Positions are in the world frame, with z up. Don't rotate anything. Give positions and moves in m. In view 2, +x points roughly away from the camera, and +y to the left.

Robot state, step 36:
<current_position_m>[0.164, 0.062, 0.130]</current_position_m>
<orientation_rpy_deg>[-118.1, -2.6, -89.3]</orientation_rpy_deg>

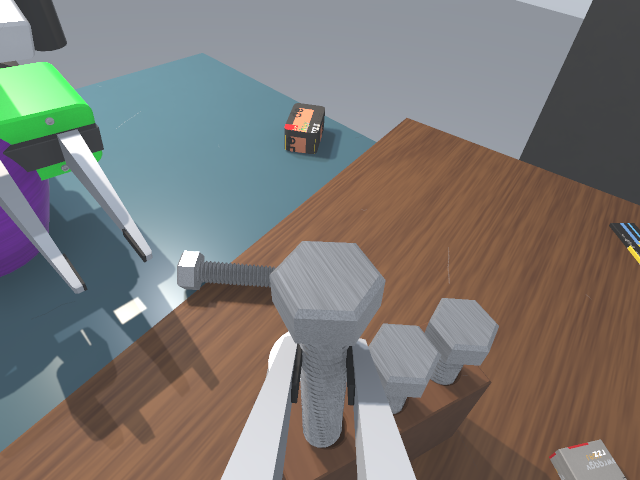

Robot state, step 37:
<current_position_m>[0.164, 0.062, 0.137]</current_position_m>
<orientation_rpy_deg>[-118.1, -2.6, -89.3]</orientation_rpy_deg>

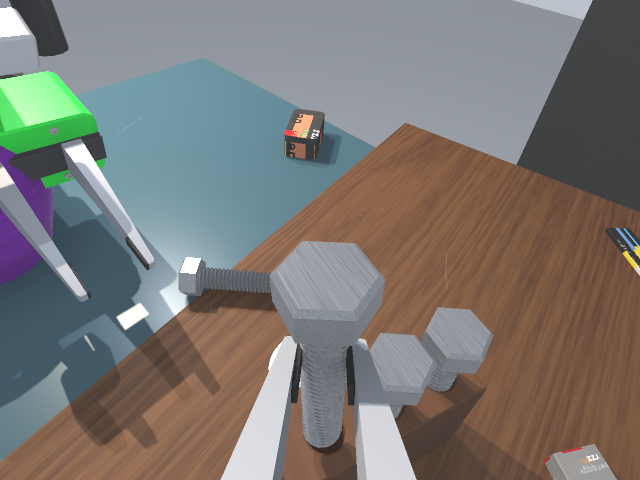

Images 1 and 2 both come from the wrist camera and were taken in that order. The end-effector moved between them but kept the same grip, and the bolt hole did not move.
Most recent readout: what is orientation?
[-118.1, -2.6, -89.3]

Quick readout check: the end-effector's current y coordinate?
0.062

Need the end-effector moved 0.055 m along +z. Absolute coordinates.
[0.164, 0.062, 0.192]

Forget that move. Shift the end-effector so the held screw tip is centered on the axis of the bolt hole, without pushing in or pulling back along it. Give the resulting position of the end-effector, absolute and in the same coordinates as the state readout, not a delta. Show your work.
Now at [0.164, 0.062, 0.137]
Move by [0.002, -0.002, 0.000]
x: 0.164 + 0.002 = 0.166
y: 0.062 - 0.002 = 0.060
z: 0.137 + 0.000 = 0.137
Answer: [0.166, 0.060, 0.137]
